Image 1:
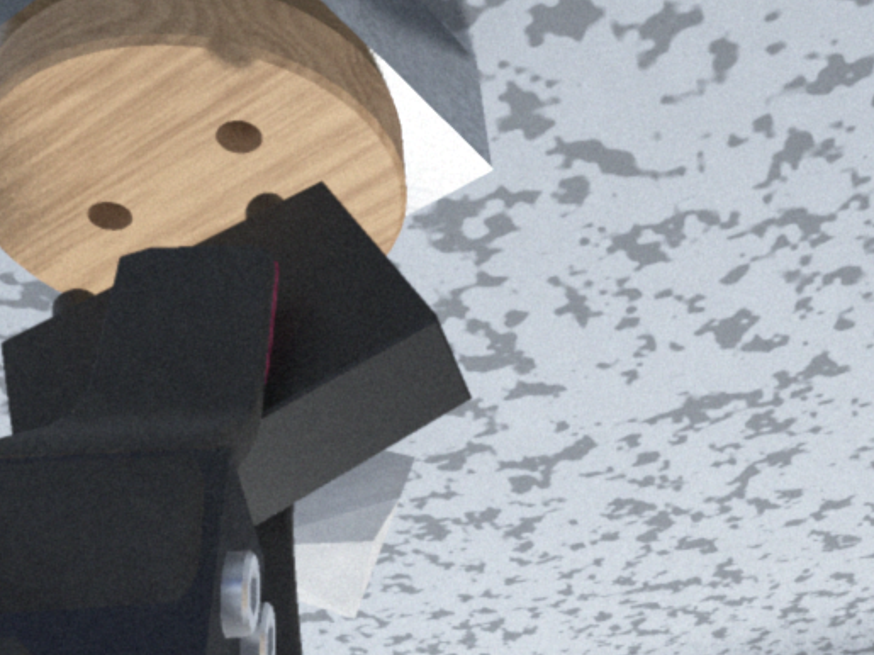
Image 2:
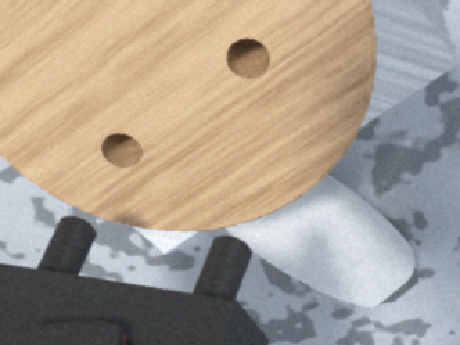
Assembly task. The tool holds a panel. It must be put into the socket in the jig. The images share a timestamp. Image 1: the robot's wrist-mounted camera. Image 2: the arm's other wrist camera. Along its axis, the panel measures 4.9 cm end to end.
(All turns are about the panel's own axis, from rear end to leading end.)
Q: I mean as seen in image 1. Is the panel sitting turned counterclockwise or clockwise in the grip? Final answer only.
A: counterclockwise
